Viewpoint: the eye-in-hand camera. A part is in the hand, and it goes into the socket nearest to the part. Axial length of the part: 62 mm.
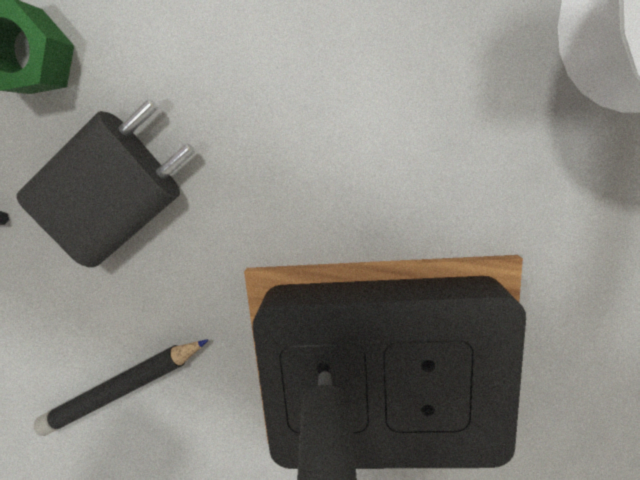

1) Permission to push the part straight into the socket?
Not yet. Swing the part's back end 4° left and 2° to the near side, pivoting on its tip. Turn it 5° counterclockwise, as seen from its back end. Then push it straight in.
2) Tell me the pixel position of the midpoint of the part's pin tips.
(324, 397)
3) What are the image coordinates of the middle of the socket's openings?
(325, 390)
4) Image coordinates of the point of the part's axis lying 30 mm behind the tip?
(325, 471)
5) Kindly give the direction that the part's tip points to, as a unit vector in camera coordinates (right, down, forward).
[0.00, -0.32, 0.95]
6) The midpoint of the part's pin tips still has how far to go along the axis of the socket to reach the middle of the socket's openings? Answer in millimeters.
4 mm
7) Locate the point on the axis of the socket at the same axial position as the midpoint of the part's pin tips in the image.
(324, 397)
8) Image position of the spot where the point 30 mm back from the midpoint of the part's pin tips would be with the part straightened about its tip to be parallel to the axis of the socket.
(319, 468)
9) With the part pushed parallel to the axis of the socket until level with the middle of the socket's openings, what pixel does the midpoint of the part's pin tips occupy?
(325, 390)
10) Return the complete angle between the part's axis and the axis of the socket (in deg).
4°
